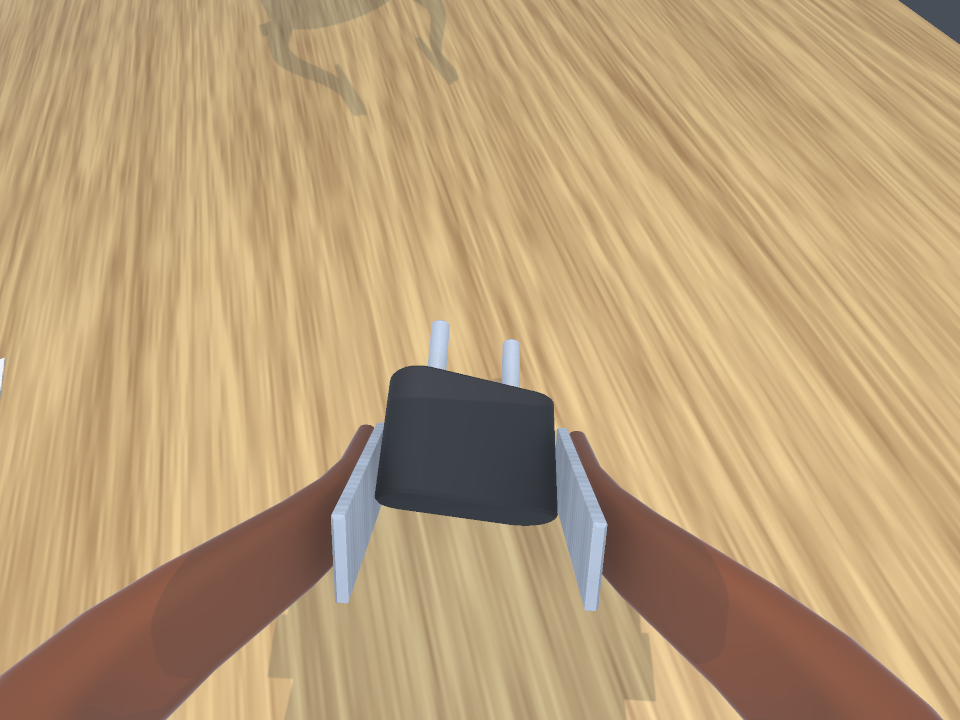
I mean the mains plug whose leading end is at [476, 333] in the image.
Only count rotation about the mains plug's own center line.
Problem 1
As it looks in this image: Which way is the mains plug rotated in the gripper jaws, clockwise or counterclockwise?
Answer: Clockwise
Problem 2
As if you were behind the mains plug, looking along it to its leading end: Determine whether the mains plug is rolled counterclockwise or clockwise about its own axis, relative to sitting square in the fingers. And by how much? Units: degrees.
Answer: Clockwise, 22°
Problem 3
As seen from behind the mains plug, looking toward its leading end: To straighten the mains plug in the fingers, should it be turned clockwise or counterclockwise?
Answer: Counterclockwise
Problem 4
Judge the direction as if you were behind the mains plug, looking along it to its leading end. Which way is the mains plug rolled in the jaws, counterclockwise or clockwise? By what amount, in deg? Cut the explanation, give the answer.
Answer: Clockwise, 22°
